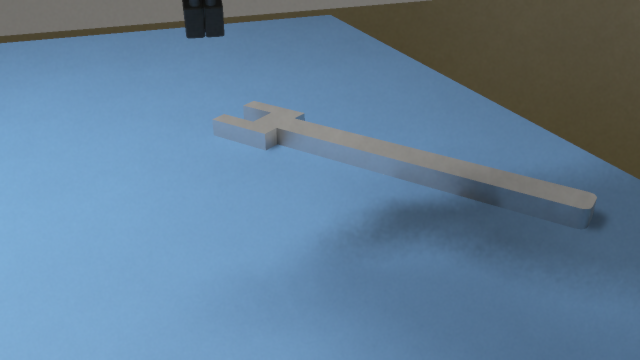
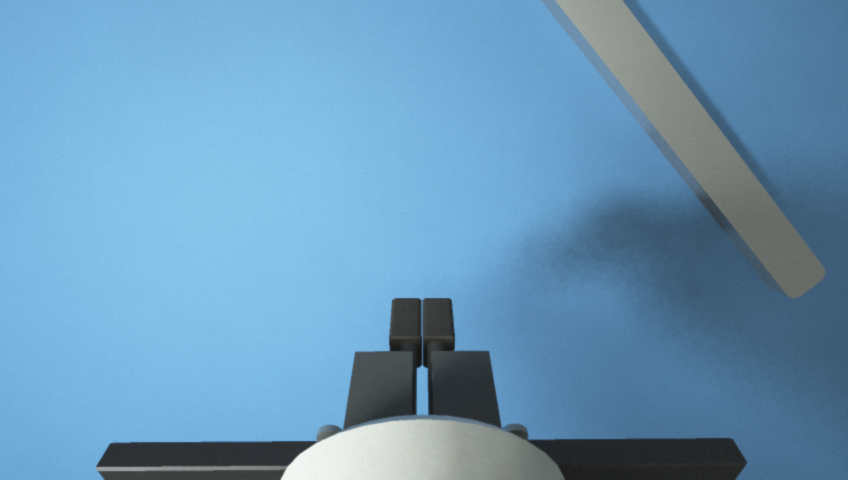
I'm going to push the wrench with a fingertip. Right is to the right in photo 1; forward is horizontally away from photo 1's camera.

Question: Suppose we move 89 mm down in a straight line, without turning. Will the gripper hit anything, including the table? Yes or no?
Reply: No
